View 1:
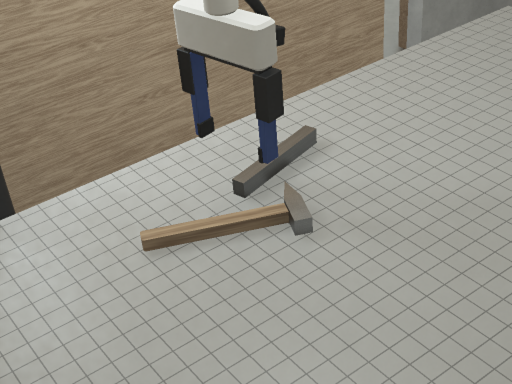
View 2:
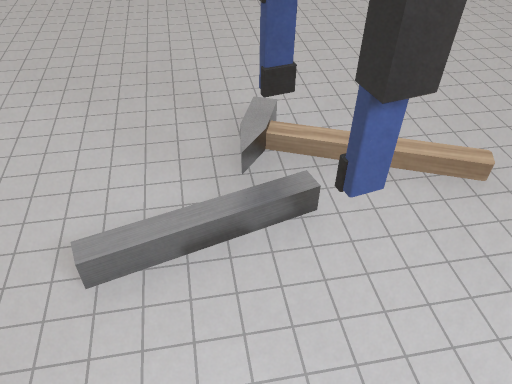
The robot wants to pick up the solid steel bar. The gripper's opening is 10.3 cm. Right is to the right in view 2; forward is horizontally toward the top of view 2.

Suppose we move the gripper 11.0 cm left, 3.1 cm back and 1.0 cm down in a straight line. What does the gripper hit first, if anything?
Nothing
